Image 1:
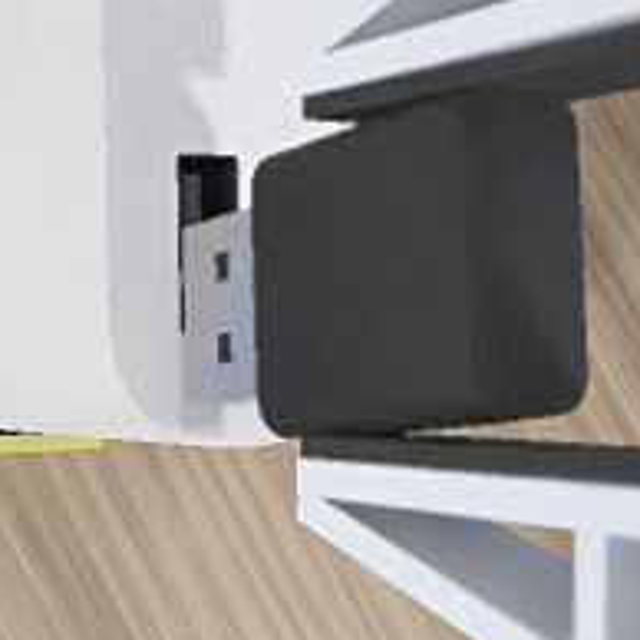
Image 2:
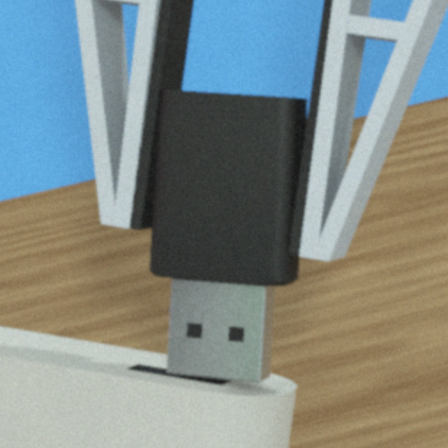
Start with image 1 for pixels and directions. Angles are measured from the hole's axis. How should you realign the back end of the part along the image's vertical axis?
Tilt it down
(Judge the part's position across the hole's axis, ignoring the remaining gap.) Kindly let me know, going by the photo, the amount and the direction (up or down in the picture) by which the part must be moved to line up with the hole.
Up, 5 mm
